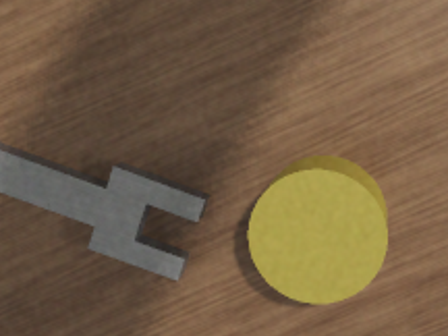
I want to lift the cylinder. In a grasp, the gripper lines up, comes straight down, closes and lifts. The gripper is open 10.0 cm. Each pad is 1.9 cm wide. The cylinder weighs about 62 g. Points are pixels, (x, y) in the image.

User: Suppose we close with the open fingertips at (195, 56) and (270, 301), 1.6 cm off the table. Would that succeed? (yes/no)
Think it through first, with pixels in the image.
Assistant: Way in: clear.
The fingers overlap it by 1.6 cm from their tips.
They only catch its edge, so the first finger pushes it aside.
Answer: no
